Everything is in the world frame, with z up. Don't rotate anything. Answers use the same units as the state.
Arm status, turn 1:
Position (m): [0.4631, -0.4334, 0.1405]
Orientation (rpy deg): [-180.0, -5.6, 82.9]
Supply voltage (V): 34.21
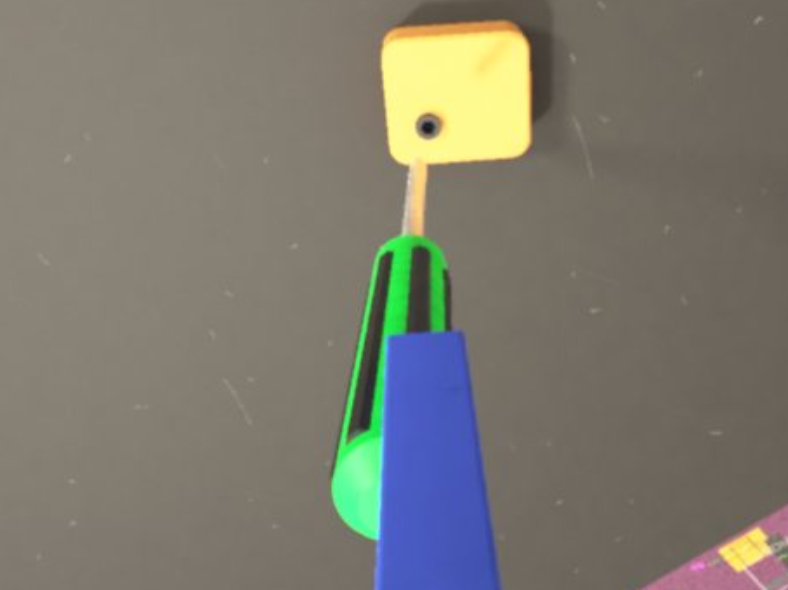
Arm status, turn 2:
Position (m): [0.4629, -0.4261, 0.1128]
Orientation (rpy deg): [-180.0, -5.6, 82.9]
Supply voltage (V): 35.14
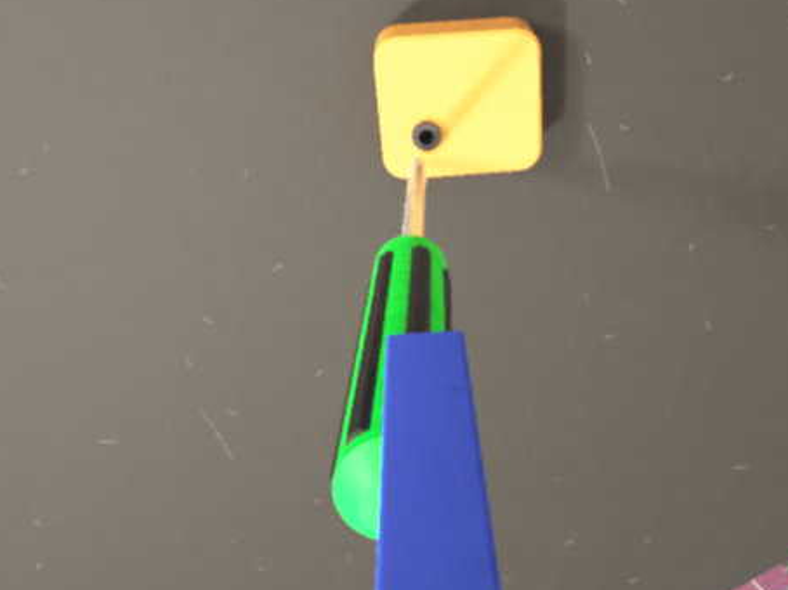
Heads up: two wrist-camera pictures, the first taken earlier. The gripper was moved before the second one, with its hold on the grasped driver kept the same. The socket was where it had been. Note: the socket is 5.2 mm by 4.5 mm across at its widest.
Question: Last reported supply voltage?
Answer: 35.14 V
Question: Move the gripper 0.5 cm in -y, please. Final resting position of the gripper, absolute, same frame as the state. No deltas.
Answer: [0.4629, -0.4311, 0.1128]
